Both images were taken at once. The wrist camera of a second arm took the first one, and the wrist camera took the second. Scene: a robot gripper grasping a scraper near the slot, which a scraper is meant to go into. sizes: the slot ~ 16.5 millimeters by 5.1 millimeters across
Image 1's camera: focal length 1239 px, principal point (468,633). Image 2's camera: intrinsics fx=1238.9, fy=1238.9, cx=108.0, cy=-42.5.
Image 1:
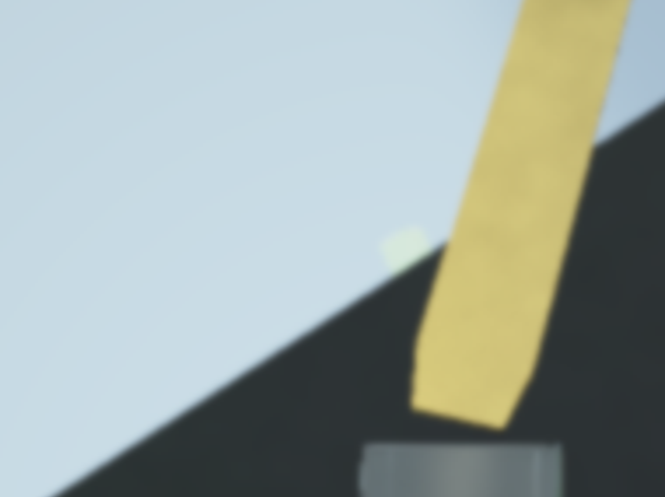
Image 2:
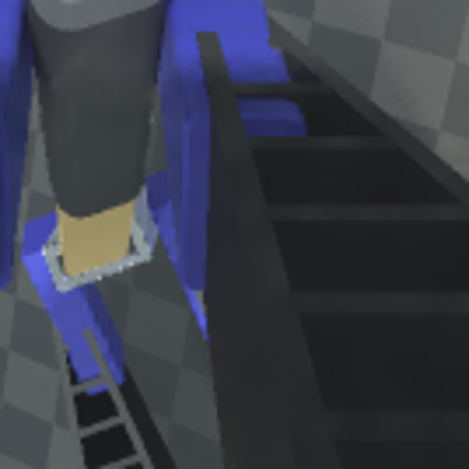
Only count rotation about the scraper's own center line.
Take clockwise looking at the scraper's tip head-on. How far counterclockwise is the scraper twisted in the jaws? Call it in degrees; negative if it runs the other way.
-19
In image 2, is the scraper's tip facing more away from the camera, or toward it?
away
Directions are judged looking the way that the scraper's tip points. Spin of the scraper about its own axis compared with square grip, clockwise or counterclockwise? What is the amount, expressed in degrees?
counterclockwise, 19°
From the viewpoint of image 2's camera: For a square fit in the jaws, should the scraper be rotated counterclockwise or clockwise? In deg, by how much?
clockwise, 19°
